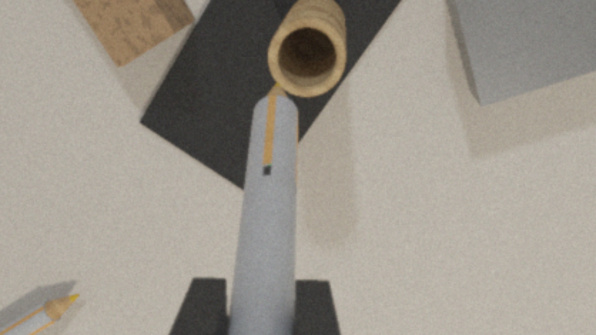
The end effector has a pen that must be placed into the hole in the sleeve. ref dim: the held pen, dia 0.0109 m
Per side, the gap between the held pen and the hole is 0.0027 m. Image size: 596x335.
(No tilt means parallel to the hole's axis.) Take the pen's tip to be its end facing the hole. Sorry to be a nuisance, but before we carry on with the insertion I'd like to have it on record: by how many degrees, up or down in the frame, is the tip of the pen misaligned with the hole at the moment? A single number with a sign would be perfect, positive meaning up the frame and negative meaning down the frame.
+14°
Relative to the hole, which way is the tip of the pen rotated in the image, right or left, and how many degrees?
Left, 3 degrees
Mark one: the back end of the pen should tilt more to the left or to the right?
left
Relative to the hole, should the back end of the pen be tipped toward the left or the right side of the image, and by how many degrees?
Toward the left side, 3 degrees
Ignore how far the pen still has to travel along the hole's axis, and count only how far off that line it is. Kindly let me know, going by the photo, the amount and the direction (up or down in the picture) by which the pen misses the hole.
Down, 4.7 mm
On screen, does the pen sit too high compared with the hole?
No
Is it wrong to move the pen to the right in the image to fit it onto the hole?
No
